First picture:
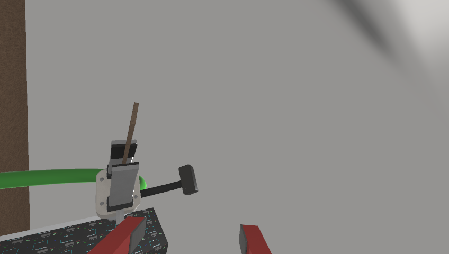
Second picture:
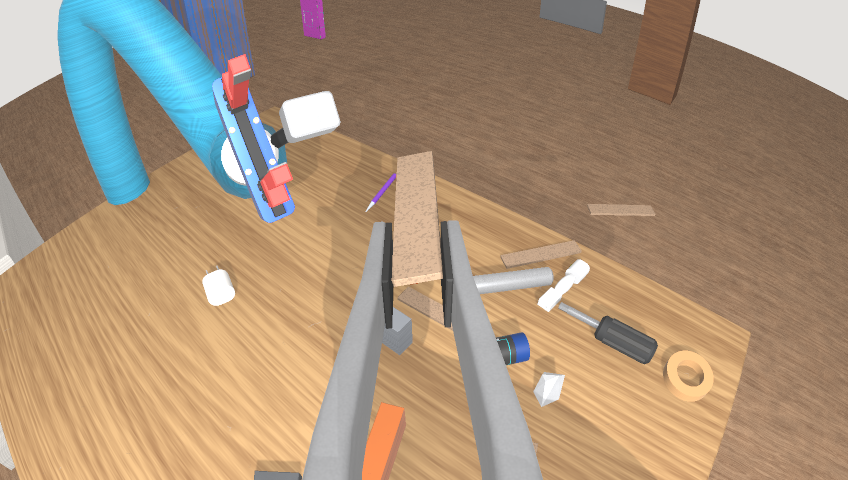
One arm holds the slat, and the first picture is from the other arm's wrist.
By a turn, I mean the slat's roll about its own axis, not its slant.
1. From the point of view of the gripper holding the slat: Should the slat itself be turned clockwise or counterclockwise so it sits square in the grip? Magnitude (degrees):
11° clockwise

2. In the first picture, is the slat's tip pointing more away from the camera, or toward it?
Toward
